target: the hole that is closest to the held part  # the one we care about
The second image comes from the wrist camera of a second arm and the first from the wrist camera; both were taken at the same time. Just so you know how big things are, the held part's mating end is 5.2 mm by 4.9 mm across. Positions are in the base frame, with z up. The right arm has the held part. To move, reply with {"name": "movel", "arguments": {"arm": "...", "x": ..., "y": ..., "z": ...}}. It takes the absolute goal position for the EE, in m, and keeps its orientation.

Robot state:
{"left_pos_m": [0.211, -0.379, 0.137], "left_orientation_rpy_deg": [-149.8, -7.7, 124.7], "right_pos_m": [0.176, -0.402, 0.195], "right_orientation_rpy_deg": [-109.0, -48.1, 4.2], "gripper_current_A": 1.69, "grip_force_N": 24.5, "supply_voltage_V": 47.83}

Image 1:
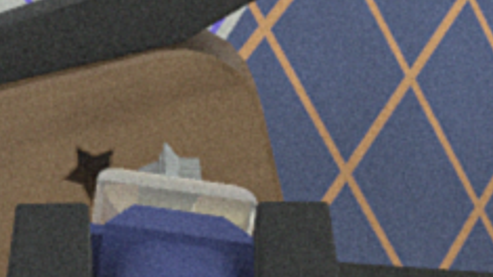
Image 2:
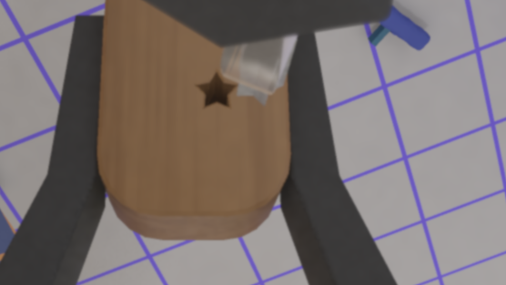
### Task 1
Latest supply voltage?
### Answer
47.83 V
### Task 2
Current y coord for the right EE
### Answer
-0.402 m
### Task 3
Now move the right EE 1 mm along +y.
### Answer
{"name": "movel", "arguments": {"arm": "right", "x": 0.176, "y": -0.401, "z": 0.195}}
